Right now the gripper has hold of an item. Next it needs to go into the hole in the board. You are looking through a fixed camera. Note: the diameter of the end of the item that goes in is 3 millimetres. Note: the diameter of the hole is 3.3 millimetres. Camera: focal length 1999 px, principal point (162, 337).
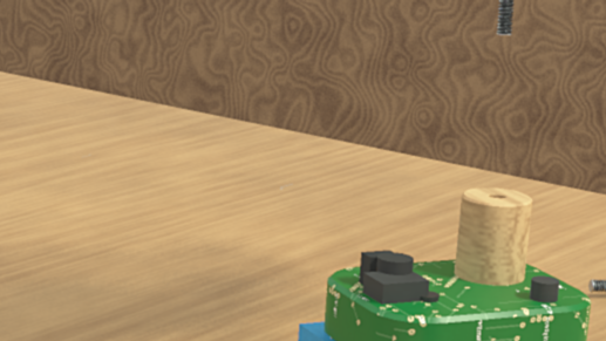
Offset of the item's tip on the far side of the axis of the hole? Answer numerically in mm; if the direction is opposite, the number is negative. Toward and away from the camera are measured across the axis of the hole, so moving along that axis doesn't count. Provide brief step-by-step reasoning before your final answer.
Bottom at (504, 34), hole at (497, 195)
Gap along the axis ≈ 30.9 mm
Pushed straight in, it lands at (488, 193)
Its miss has a component of 1.6 px away from the camera
Scale that way ≈ 1.22 px/mm
Offset = 1.6 / 1.22 = 1.3 mm
Final answer: 1.3
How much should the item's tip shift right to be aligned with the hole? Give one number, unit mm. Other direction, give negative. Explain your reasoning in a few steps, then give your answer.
Bottom at (504, 34), hole at (497, 195)
Gap along the axis ≈ 30.9 mm
Pushed straight in, it lands at (488, 193)
Its miss has a component of 8.7 px left
Scale that way ≈ 5.24 px/mm
Offset = 8.7 / 5.24 = 1.7 mm
Final answer: 1.7
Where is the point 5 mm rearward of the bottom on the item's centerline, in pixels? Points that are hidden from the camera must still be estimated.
(506, 8)
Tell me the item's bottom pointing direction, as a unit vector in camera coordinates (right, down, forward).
[-0.02, 0.95, 0.32]
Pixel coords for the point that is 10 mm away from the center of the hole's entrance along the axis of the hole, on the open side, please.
(502, 145)
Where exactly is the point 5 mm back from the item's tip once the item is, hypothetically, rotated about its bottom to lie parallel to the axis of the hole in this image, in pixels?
(506, 8)
